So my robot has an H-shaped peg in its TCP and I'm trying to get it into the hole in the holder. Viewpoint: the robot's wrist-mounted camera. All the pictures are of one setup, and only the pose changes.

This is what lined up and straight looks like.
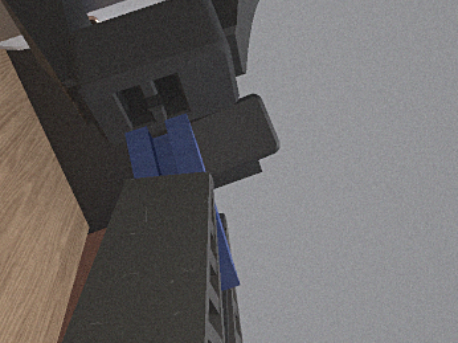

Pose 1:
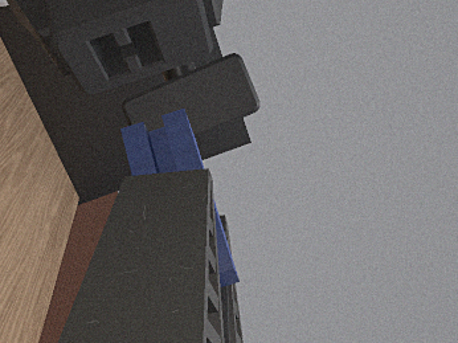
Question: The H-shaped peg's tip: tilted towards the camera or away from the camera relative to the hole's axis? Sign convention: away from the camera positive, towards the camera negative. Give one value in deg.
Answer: -5

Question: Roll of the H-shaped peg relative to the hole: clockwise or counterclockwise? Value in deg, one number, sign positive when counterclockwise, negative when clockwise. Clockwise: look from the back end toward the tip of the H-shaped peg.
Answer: 0

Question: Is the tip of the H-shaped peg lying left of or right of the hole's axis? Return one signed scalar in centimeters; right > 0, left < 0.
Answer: +0.22

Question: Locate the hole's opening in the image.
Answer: (127, 52)

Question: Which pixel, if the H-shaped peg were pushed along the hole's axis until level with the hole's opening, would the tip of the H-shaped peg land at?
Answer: (138, 53)

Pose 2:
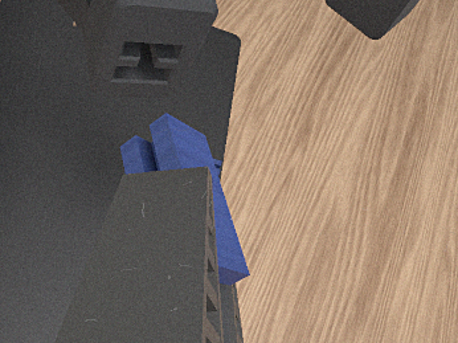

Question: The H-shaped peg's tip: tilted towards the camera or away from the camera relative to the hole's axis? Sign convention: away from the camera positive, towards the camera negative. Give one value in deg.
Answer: +8

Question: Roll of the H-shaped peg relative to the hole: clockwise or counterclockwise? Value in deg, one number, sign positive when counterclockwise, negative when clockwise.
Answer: -33

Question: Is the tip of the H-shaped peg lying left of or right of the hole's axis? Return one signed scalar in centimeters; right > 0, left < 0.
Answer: +0.01

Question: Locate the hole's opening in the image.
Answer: (147, 64)

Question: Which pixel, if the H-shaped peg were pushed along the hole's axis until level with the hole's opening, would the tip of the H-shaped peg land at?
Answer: (148, 64)

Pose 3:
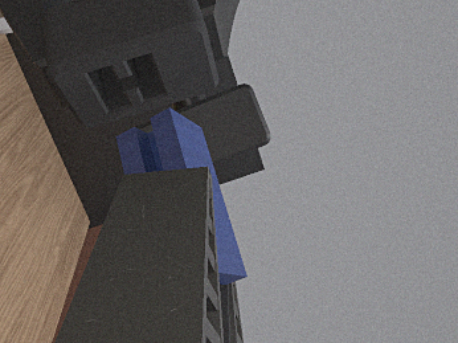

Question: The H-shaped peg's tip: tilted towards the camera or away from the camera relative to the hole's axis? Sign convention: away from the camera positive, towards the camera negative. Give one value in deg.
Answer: -8

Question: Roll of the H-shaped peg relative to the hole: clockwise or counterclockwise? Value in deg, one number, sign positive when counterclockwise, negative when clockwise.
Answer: +21

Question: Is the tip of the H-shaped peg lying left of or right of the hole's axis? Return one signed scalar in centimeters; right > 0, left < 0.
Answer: +0.42

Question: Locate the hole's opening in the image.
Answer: (128, 85)

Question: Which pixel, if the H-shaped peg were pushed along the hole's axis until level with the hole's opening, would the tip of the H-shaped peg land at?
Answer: (149, 87)

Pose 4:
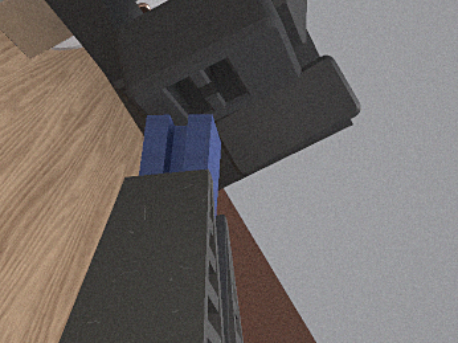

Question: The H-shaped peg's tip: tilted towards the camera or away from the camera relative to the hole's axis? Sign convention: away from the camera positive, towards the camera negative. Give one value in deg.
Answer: -6

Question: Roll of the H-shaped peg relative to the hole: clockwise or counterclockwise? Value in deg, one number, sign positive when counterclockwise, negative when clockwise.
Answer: -13

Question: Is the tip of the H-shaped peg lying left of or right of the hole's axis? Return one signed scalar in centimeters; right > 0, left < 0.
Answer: -0.65

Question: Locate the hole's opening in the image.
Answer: (208, 92)

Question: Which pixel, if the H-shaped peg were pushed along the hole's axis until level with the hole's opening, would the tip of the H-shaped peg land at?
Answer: (179, 108)
